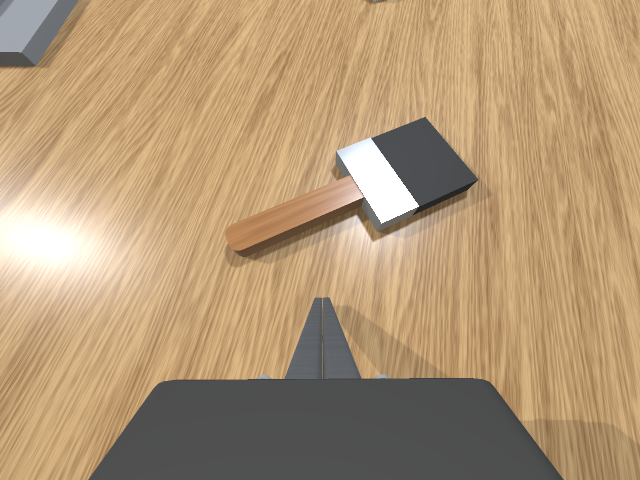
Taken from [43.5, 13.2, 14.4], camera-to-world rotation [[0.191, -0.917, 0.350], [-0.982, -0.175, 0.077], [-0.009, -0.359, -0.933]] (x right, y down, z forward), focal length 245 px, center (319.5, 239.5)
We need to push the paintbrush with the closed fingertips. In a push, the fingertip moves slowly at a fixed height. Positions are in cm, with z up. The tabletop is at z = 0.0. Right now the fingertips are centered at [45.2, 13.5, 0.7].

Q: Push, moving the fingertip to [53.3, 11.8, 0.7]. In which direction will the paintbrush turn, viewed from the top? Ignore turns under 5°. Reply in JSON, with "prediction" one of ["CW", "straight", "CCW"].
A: {"prediction": "straight"}

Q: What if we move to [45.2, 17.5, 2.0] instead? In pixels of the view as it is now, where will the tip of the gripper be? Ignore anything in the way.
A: [245, 281]

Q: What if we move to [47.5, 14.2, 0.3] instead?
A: [318, 260]

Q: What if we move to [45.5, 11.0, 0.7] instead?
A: [369, 304]

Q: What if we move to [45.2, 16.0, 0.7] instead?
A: [277, 291]

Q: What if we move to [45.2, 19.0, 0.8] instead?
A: [226, 281]
